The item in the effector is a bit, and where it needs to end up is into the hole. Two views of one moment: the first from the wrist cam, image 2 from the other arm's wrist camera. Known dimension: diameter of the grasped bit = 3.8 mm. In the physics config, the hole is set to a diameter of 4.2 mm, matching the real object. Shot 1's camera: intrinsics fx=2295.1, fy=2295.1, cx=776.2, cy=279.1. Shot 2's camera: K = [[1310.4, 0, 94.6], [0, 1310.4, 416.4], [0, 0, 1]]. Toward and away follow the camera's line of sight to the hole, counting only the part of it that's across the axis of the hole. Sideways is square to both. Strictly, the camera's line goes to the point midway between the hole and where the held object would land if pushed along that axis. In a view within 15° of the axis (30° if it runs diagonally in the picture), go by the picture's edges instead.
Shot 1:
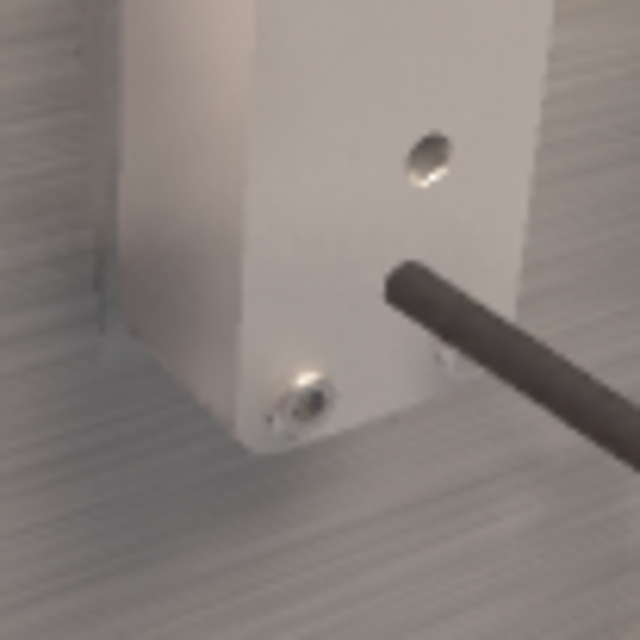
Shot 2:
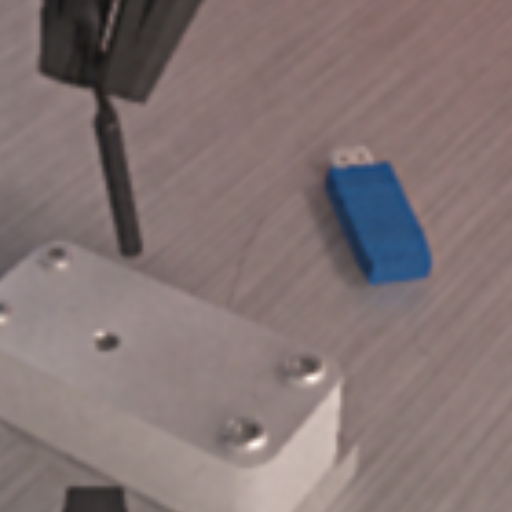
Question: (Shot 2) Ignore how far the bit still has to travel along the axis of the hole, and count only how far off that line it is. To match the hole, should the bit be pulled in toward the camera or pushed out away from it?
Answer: Pulled in

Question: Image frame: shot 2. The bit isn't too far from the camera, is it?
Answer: Yes, it is.

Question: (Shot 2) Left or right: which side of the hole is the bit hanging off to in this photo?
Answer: right

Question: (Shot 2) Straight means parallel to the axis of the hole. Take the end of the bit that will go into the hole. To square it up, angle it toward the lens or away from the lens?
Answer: Toward the lens

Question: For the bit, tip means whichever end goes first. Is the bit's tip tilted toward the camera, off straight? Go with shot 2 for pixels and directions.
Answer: No.

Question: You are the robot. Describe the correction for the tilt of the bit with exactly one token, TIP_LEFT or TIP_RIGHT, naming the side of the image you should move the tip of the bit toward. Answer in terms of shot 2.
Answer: TIP_LEFT

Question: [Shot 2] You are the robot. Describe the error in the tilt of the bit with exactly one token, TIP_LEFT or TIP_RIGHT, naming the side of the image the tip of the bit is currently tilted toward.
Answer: TIP_RIGHT

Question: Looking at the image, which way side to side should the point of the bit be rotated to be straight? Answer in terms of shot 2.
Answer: Left
